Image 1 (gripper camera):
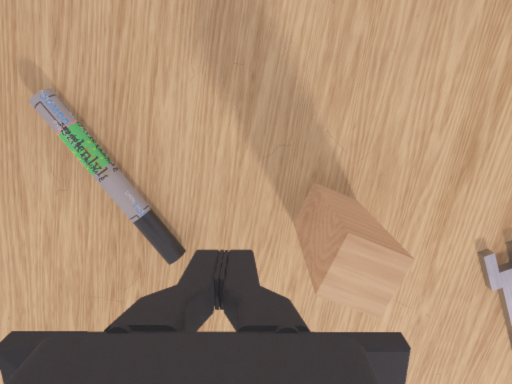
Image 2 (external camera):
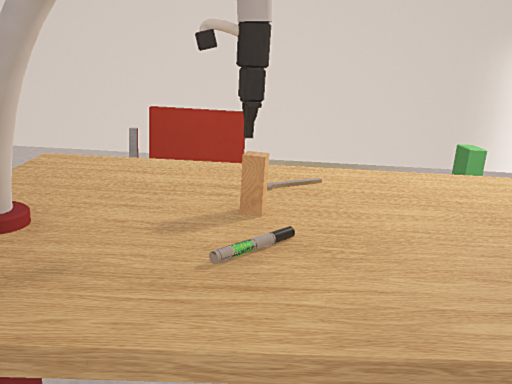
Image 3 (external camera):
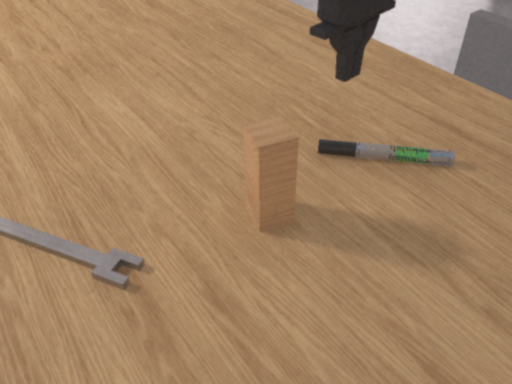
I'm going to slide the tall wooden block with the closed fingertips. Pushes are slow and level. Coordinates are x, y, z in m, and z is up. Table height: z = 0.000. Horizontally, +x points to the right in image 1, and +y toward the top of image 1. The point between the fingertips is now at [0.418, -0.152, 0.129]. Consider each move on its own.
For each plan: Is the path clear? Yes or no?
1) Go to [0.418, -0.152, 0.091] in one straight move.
Yes
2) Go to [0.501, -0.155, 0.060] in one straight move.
No
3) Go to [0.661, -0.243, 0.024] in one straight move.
No
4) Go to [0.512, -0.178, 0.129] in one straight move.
Yes
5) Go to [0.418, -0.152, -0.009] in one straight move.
No
